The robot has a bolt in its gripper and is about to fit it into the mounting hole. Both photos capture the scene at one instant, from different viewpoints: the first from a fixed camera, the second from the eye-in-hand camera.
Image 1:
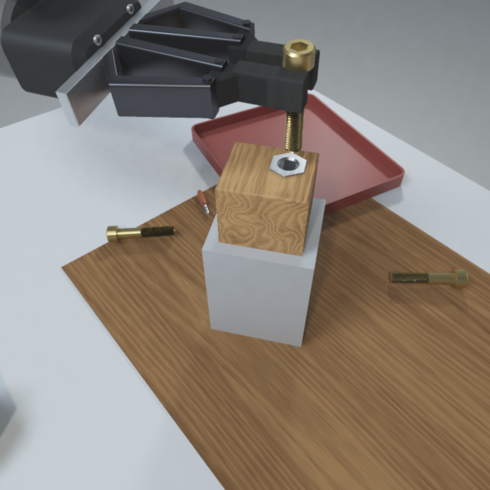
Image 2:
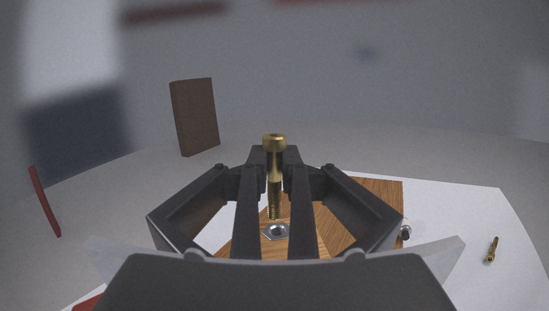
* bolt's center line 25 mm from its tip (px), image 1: (295, 111)
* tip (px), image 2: (274, 216)
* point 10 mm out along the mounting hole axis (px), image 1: (289, 149)
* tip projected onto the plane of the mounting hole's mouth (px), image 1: (291, 163)
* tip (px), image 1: (293, 147)
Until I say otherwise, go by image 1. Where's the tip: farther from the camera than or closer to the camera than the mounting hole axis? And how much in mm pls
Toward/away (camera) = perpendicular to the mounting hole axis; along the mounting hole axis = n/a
0.5 mm farther
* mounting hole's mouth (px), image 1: (288, 163)
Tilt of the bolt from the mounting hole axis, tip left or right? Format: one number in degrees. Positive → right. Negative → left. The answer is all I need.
+1
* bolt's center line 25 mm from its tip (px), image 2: (274, 186)
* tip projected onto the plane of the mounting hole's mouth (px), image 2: (275, 228)
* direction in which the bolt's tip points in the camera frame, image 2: [0.00, 0.95, 0.32]
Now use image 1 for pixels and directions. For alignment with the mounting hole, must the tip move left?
yes
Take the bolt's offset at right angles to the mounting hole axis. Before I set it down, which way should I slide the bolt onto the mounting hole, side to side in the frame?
Left
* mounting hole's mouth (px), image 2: (277, 230)
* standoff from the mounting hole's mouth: 11.2 mm
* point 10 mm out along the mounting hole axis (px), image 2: (276, 219)
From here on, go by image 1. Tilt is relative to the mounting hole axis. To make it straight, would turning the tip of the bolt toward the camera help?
Yes
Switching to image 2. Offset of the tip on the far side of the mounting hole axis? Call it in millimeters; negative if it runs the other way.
+2.0
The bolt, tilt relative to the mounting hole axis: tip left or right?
left
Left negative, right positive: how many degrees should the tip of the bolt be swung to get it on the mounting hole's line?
5°
